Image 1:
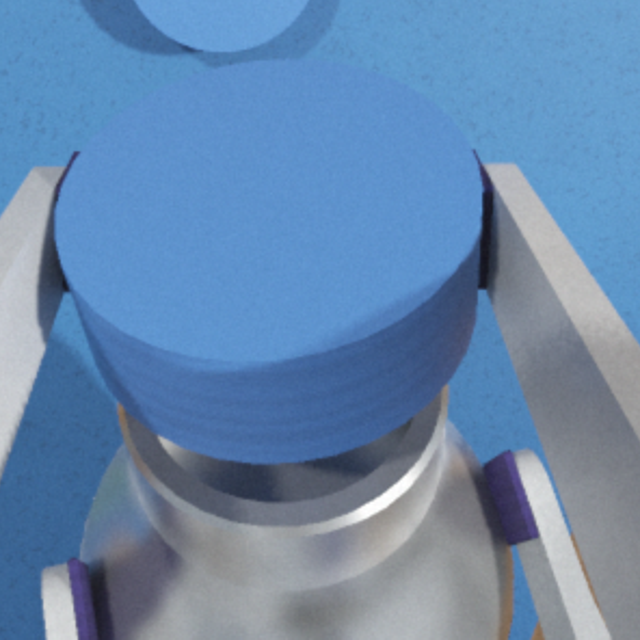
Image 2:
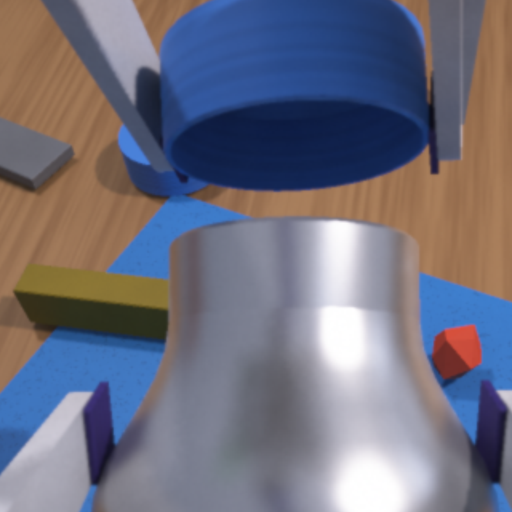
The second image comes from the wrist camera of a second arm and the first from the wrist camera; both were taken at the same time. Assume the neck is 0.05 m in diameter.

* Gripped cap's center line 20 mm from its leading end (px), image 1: (265, 187)
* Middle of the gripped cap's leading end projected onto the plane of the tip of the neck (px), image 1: (286, 375)
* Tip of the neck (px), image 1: (281, 377)
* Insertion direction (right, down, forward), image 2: [0.00, 1.00, -0.05]
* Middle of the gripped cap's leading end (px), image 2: (296, 152)
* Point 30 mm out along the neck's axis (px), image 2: (293, 101)
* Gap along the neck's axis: 19.4 mm
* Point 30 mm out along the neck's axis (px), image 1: (271, 239)
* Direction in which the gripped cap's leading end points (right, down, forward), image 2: [0.05, 1.00, -0.07]
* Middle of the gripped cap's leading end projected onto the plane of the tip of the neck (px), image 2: (297, 246)
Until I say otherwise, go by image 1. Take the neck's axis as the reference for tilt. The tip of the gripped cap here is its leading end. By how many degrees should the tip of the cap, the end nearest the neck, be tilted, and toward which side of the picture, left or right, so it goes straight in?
3° to the left
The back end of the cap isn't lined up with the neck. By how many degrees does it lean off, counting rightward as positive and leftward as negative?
-3°
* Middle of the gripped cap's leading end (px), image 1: (280, 291)
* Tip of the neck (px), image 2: (293, 246)
